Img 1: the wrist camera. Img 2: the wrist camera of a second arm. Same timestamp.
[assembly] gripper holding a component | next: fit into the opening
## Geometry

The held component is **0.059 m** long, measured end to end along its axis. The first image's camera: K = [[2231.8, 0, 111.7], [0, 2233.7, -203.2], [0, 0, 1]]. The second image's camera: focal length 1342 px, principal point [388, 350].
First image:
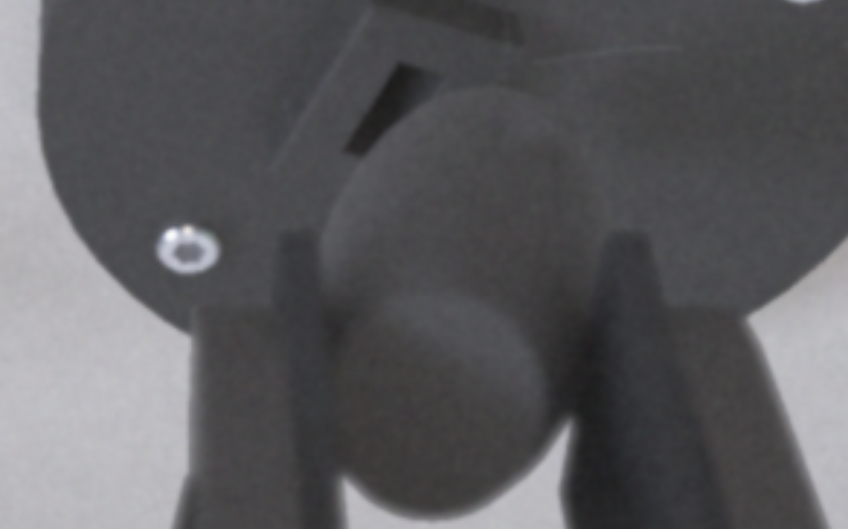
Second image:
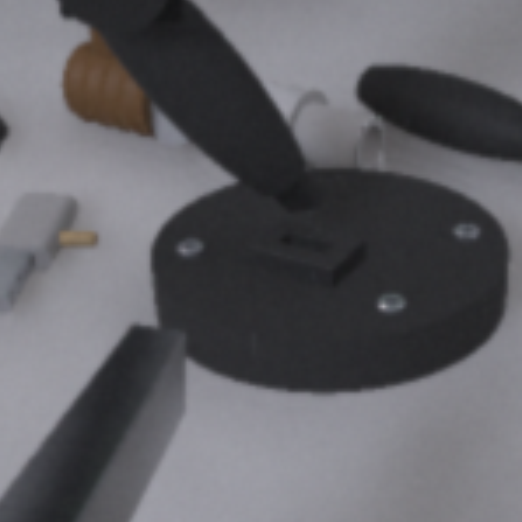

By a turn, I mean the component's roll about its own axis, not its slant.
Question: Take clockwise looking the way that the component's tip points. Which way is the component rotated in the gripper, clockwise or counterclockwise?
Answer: clockwise
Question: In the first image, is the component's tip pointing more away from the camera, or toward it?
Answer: away
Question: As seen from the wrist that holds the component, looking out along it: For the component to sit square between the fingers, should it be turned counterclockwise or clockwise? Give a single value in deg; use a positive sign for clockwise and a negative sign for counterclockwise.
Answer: -26
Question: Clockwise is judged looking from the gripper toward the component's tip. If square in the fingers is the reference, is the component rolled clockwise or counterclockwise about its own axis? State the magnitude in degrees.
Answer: 26° clockwise
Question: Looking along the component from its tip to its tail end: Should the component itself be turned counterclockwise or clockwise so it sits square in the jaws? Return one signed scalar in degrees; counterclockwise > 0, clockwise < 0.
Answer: -26
